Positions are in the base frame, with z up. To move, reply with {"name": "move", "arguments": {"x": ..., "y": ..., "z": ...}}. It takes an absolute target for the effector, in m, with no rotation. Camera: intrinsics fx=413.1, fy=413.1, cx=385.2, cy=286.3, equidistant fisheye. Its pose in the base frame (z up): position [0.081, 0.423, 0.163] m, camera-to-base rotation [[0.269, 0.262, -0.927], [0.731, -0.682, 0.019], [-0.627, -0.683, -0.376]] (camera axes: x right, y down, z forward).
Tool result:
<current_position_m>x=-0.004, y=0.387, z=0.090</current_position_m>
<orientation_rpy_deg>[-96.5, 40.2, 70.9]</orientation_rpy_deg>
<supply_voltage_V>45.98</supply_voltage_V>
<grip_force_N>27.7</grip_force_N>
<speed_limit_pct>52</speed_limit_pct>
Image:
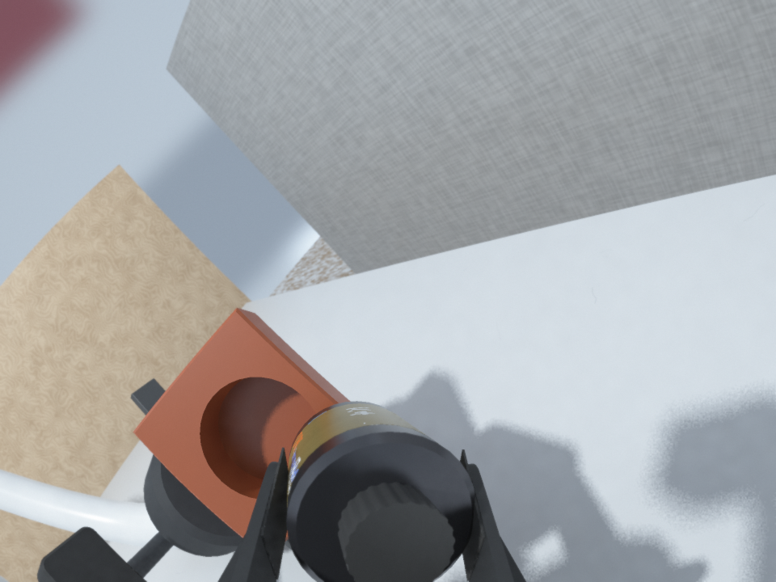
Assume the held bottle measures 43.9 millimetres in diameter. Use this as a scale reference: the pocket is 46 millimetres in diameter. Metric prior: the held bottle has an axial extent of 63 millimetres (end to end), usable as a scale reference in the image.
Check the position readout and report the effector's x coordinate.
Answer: -0.004
